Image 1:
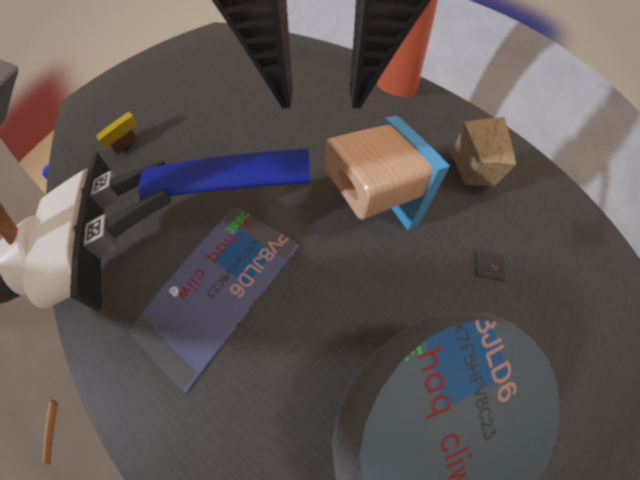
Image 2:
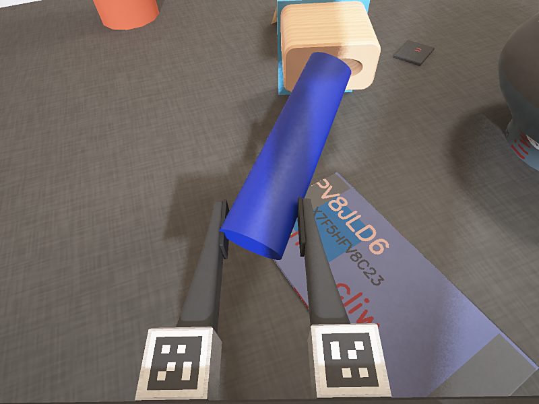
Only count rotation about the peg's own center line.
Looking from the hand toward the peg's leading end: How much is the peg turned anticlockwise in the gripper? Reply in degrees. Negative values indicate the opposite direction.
-18

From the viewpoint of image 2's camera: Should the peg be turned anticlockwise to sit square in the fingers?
yes
